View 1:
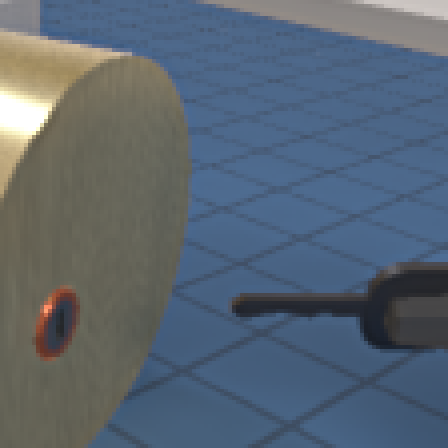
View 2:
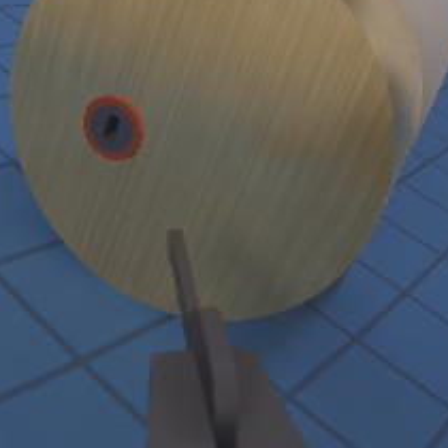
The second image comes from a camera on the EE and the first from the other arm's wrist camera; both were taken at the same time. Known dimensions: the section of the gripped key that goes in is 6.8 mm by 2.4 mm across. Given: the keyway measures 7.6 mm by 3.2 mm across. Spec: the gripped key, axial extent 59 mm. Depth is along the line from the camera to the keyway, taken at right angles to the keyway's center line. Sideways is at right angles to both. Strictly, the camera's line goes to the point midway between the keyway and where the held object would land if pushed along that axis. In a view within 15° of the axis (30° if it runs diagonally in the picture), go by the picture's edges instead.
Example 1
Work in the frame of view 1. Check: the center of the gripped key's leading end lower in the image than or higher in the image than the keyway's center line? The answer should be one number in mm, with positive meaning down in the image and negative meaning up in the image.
-16

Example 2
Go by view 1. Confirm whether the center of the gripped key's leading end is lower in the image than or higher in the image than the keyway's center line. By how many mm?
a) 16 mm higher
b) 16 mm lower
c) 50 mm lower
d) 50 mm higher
a

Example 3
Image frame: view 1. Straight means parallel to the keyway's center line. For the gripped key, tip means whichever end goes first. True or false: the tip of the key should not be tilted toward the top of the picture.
False

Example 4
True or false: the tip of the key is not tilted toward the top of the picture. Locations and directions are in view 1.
True

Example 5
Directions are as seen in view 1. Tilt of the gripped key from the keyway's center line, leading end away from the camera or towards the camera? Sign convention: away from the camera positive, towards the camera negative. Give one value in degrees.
-30

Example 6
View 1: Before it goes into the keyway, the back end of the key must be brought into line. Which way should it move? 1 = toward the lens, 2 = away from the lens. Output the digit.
1

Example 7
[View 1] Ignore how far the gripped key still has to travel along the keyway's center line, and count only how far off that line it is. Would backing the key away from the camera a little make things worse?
Yes

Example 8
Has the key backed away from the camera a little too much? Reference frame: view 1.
Yes
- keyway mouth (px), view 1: [60, 325]
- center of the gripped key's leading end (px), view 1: [230, 306]
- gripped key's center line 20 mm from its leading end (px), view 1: [312, 306]
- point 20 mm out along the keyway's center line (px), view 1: [136, 350]
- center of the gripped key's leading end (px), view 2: [173, 234]
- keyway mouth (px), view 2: [111, 128]
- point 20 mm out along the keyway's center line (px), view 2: [68, 153]
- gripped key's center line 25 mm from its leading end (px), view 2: [189, 313]
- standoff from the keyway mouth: 28 mm
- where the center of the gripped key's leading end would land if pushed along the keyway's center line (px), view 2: [223, 186]
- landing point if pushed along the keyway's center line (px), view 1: [127, 275]

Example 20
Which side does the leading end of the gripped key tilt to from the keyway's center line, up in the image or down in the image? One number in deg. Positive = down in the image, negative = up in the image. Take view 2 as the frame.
-28
